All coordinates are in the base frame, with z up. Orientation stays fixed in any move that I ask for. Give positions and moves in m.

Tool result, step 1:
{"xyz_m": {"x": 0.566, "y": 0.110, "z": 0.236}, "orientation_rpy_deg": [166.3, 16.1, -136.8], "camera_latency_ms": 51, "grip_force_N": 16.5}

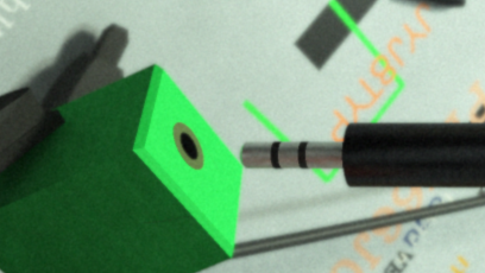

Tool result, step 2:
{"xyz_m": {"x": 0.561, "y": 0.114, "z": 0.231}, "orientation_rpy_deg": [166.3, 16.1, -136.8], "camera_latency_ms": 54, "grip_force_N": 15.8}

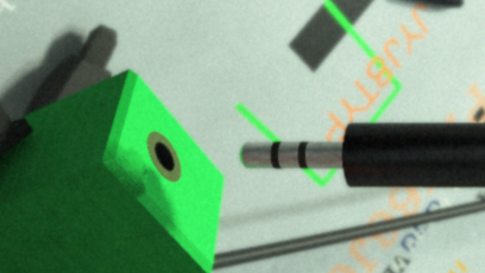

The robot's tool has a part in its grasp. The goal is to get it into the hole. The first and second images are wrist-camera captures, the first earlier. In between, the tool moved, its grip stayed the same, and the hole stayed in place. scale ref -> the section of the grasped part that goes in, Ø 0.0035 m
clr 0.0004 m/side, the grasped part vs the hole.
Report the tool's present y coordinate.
0.114

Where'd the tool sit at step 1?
{"x": 0.566, "y": 0.110, "z": 0.236}
